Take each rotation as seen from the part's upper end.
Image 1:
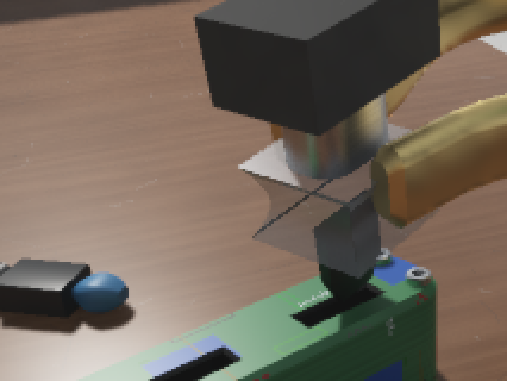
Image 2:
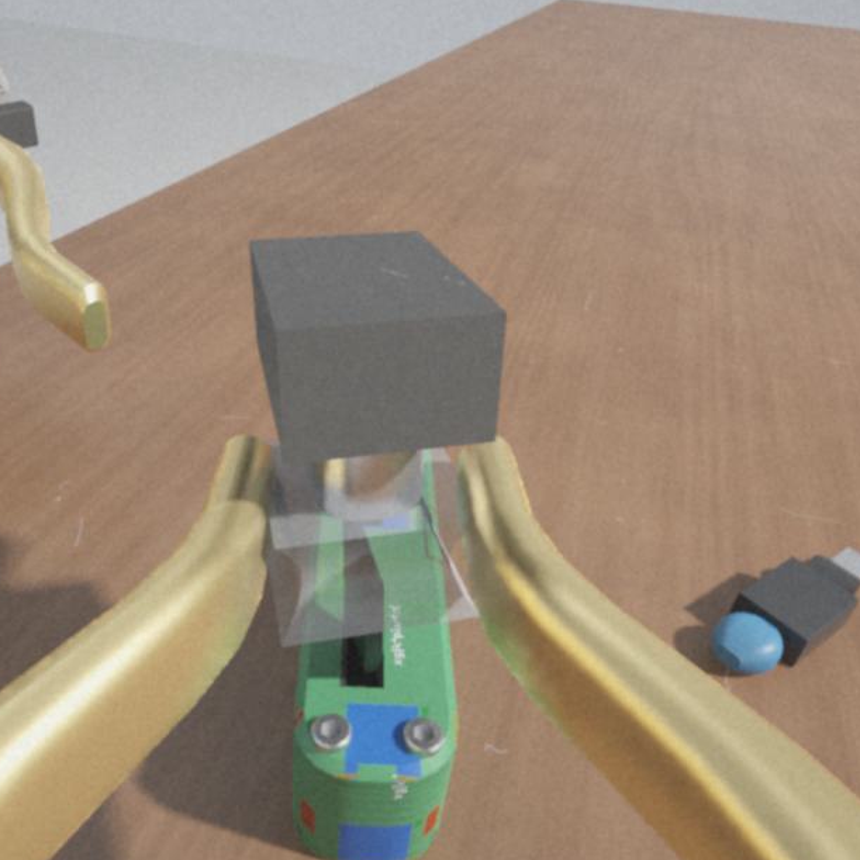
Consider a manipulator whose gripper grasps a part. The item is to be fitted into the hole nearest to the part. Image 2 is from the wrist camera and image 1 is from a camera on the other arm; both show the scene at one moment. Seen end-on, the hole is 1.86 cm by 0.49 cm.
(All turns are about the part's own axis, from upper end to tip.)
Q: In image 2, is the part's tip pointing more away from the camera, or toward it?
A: away
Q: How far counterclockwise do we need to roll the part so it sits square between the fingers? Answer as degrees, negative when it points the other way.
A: -12
